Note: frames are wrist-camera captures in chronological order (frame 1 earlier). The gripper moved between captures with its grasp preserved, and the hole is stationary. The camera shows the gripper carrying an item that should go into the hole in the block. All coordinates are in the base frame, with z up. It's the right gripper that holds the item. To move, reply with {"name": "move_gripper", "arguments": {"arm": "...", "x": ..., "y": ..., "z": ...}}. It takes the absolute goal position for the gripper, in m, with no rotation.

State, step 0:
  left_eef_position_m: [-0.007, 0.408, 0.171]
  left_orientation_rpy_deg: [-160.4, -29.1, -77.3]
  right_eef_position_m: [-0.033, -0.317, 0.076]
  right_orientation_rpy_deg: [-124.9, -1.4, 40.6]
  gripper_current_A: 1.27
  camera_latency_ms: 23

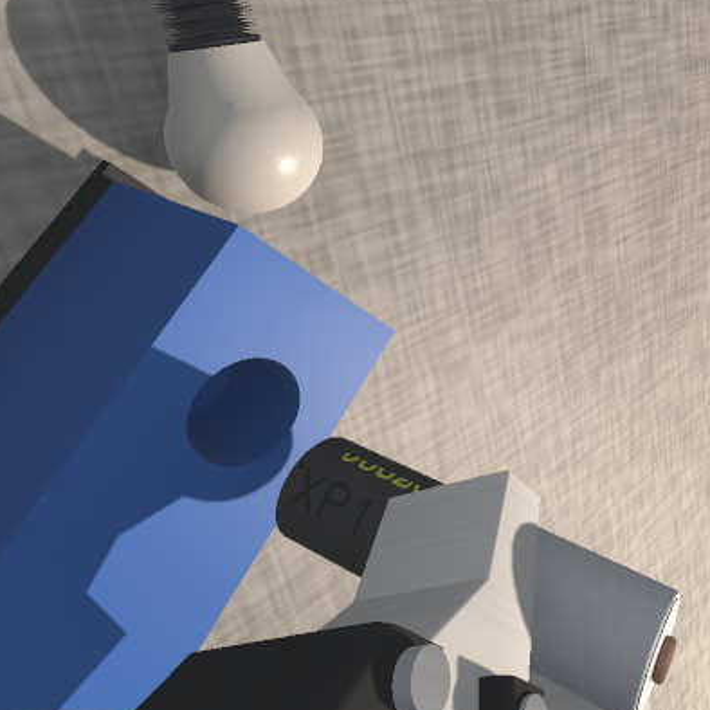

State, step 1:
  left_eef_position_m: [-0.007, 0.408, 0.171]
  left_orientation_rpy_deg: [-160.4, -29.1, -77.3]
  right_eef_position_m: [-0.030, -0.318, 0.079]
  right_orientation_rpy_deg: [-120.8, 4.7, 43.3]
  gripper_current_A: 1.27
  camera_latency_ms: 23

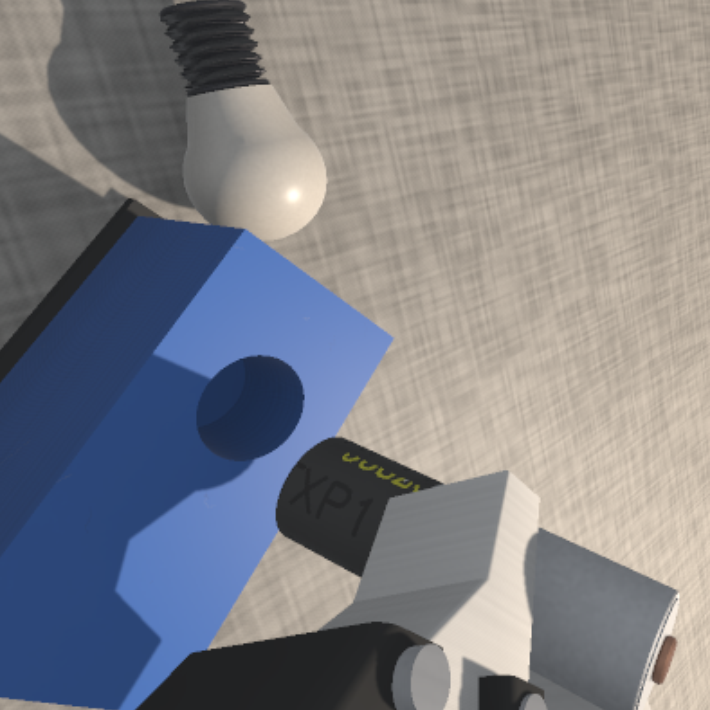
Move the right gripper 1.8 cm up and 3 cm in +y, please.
{"name": "move_gripper", "arguments": {"arm": "right", "x": -0.030, "y": -0.288, "z": 0.097}}
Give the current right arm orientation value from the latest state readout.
[-120.8, 4.7, 43.3]
